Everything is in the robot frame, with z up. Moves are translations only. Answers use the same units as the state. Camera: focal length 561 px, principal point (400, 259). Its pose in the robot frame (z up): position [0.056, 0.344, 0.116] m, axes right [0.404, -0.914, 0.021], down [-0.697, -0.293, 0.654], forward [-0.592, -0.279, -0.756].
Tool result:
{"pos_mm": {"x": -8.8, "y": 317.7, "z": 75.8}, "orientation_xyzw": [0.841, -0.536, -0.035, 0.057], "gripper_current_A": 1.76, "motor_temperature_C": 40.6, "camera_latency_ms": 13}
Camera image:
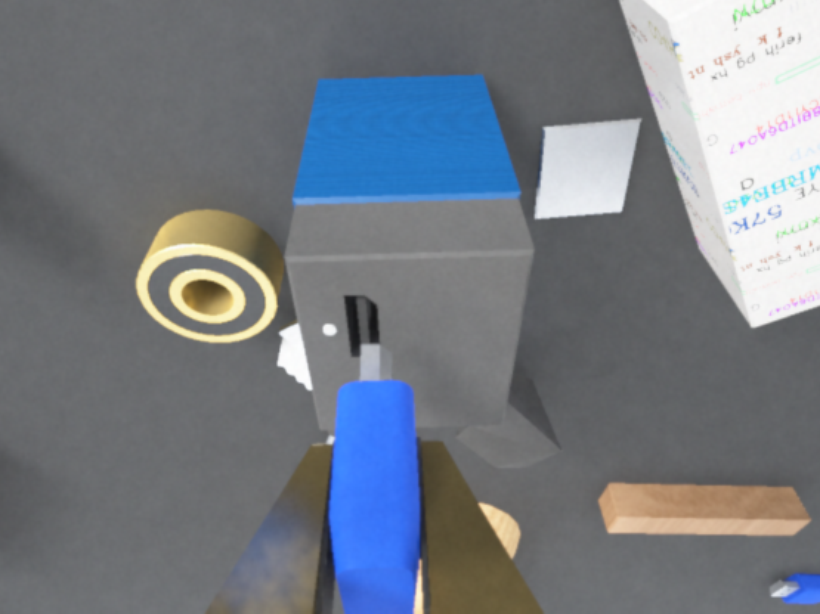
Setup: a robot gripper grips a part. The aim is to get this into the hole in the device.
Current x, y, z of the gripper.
{"x": -8.8, "y": 317.7, "z": 75.8}
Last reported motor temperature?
40.6 C
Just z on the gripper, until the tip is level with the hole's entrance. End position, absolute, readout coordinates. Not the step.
{"x": -8.8, "y": 317.7, "z": 70.5}
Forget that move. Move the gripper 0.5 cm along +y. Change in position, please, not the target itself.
{"x": 0.0, "y": 5.0, "z": 0.0}
